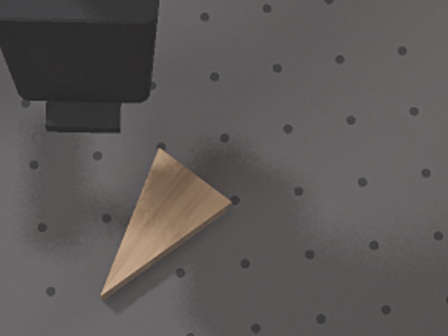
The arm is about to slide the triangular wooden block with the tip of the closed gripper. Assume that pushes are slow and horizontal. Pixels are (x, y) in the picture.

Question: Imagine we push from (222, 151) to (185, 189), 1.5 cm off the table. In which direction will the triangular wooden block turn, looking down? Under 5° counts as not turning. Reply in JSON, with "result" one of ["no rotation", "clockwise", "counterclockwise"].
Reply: {"result": "no rotation"}
